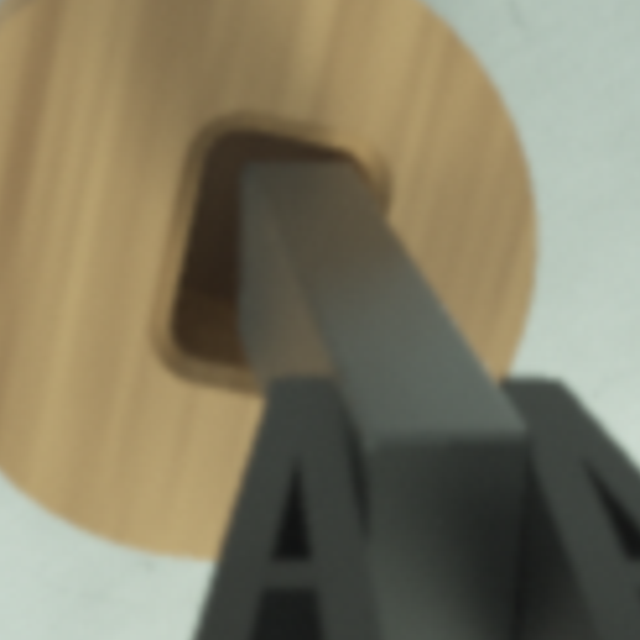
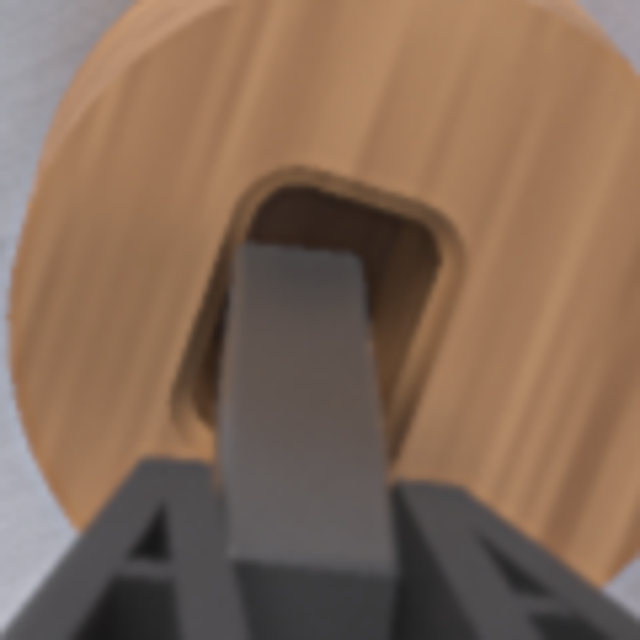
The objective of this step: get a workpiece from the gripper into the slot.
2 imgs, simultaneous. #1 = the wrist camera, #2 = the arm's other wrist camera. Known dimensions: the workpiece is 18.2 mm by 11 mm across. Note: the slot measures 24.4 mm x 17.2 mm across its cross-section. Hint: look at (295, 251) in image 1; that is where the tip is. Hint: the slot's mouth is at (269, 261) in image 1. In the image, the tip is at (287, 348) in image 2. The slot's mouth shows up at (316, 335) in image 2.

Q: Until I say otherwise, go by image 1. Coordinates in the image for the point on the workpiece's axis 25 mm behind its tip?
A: (330, 326)
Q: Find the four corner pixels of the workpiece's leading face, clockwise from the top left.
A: (247, 167), (348, 165), (341, 333), (244, 335)
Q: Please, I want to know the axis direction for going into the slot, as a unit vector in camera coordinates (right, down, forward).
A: [-0.03, -0.38, 0.93]
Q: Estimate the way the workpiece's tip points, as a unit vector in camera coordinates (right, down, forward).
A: [-0.06, -0.40, 0.91]
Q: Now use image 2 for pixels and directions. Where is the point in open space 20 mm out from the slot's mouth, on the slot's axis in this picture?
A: (328, 408)
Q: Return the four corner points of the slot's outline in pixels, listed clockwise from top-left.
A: (268, 176), (457, 236), (363, 488), (180, 431)
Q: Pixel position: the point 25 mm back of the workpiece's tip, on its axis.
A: (288, 434)
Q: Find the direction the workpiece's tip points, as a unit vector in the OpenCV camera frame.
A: [0.06, -0.28, 0.96]
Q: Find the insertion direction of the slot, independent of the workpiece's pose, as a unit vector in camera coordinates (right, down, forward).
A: [0.03, -0.31, 0.95]
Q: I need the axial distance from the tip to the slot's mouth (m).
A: 0.001
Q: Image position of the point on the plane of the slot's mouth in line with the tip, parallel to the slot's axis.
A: (286, 345)
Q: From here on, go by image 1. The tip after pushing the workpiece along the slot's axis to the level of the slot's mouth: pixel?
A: (294, 249)
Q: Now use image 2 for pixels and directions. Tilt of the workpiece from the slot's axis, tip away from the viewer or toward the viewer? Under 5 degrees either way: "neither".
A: neither
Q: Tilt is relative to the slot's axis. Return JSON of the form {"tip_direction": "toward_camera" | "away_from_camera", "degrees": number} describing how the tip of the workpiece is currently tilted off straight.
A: {"tip_direction": "away_from_camera", "degrees": 2}
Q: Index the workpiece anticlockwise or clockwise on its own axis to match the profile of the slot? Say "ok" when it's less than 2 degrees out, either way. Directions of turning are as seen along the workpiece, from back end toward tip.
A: Clockwise
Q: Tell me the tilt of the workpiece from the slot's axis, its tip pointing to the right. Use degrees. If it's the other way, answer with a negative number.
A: +1
